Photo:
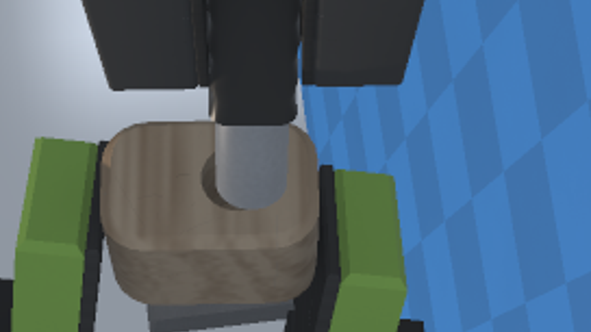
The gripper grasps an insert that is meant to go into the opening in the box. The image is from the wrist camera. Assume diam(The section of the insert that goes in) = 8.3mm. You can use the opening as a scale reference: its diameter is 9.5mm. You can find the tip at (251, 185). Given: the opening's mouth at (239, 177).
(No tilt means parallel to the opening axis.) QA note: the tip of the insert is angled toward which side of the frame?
Left
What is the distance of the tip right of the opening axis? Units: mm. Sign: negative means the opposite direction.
1
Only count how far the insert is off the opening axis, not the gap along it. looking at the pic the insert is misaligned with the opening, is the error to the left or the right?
to the right
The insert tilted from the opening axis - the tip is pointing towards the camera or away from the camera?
Towards
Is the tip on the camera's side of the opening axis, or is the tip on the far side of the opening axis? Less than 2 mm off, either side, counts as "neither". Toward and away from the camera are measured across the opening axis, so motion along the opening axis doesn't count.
Camera's side
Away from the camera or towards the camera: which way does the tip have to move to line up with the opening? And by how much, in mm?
Away, 6 mm
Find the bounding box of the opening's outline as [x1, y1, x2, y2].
[201, 144, 276, 210]
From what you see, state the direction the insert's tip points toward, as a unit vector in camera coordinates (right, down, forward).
[0.00, 0.66, 0.75]
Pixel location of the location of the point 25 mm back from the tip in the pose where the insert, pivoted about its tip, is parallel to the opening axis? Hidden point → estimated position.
(246, 68)
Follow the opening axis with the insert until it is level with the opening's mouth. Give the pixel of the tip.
(252, 219)
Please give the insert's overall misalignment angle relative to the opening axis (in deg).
16 degrees
